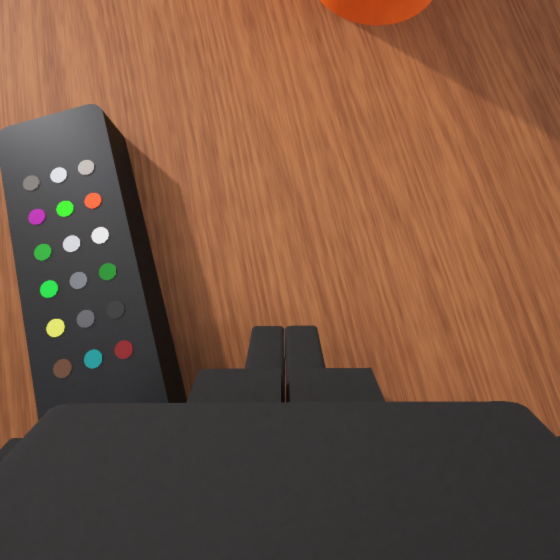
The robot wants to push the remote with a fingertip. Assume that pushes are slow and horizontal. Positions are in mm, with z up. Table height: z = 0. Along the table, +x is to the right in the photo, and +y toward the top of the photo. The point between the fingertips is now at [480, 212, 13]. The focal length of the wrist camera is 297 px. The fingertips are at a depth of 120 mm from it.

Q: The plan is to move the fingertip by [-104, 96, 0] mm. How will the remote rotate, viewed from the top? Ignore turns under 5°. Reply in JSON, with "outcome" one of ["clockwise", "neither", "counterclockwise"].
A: {"outcome": "counterclockwise"}

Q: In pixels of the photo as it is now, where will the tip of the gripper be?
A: [59, 138]
